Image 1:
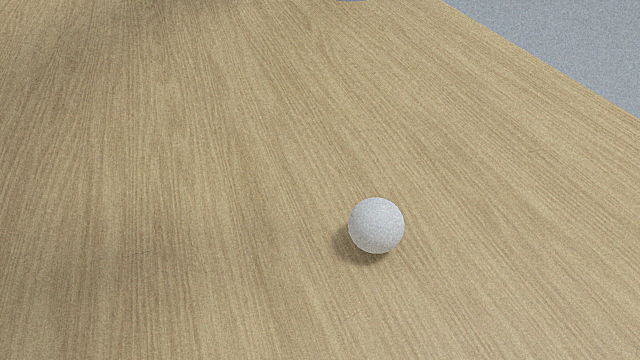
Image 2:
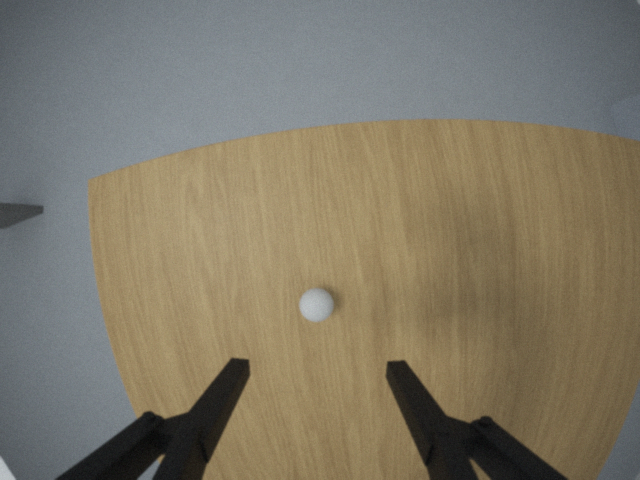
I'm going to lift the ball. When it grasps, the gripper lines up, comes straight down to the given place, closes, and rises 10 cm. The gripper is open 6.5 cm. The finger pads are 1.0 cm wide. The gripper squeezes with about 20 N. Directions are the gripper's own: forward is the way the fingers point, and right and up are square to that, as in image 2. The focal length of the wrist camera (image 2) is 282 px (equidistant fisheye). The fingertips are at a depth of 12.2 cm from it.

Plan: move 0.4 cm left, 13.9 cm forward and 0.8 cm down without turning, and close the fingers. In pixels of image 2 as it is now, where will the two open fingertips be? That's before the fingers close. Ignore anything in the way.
(280, 308) and (349, 309)

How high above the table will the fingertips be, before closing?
3.1 cm

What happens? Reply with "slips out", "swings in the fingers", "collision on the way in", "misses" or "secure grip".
slips out

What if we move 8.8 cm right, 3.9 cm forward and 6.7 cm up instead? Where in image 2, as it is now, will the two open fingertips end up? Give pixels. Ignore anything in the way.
(414, 229) and (502, 232)

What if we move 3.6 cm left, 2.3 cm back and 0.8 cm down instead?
(164, 394) and (309, 412)
